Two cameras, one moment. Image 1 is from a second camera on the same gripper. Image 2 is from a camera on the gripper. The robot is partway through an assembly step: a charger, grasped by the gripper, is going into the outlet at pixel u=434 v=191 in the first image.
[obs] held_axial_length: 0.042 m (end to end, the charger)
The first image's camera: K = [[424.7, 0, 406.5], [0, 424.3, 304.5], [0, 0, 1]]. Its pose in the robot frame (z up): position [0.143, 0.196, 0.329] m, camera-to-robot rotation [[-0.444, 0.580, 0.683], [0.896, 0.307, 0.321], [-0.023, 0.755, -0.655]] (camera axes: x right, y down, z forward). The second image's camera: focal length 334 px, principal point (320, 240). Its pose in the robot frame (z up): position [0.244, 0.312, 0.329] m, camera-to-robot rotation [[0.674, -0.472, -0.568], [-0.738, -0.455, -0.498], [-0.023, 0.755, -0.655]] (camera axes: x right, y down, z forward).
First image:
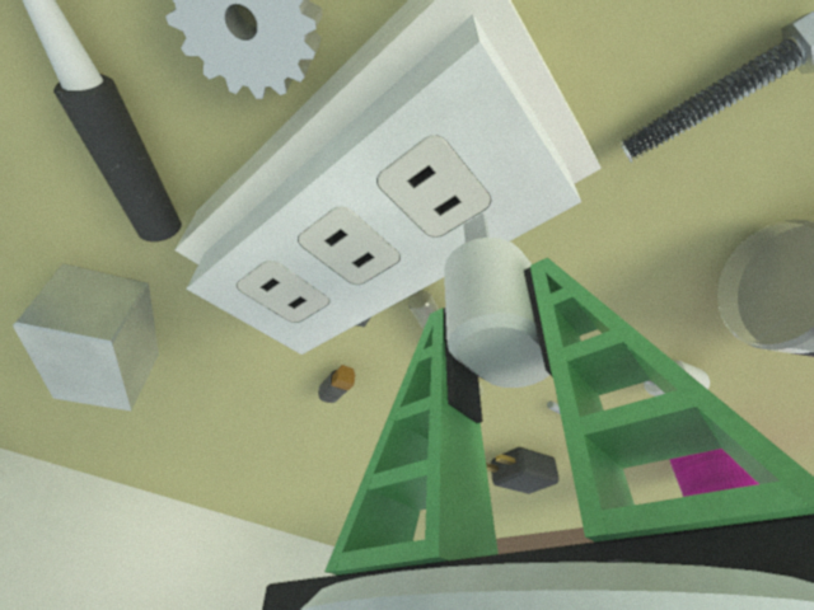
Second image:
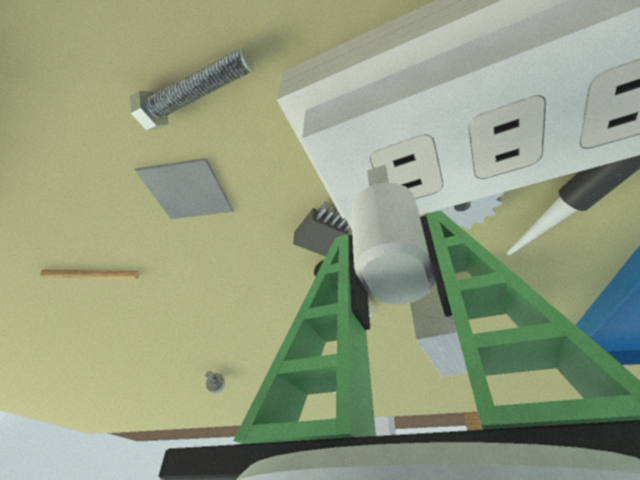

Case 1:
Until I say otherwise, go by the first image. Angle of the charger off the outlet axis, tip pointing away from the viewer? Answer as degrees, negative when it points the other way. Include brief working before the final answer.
Tip at (486, 234)
30 mm back along its center line: (500, 318)
If it were straight, that would be at (500, 318)
The difference has a component of 0.0 px toward the viewer
At about 2.72 px/mm, that's 0.0 / 2.72 = 0.0 mm
Its rear end leans asin(0.0 / 30) = 0° that way
Final answer: 0

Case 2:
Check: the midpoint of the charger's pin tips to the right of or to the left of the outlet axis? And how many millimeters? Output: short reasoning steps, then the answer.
Tip at (486, 234), outlet at (434, 191)
Gap along the axis ≈ 14.8 mm
Pushed straight in, it lands at (482, 202)
Its miss has a component of 46.0 px to the right
Scale that way ≈ 3.41 px/mm
Offset = 46.0 / 3.41 = 13.5 mm
Final answer: Right, 13.5 mm

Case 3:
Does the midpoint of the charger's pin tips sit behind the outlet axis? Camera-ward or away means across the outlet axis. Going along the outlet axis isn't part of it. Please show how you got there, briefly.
The first image: tip at (486, 234), outlet at (434, 191)
The second image: tip at (381, 182), outlet at (407, 172)
Let g be the gap along the axis, d the offset away from the first image's camera, and s the offset to the right in the first image
s ≈ 13.5 mm
In the first image it looks 12.1 mm out along the axis: 0.56 g + 0.82 d - 0.08 s = 12.1
In the second image it looks 0.6 mm out along the axis: 0.64 g - 0.68 d - 0.36 s = 0.6
Solving: g = 14.8 mm, d = 5.9 mm
Final answer: Yes
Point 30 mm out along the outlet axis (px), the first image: (437, 262)
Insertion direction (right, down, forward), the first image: [0.02, -0.75, 0.66]
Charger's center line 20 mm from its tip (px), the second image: (387, 223)
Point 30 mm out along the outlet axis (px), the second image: (421, 228)
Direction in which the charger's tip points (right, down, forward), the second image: [0.02, -0.75, 0.66]
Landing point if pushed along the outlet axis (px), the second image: (377, 157)
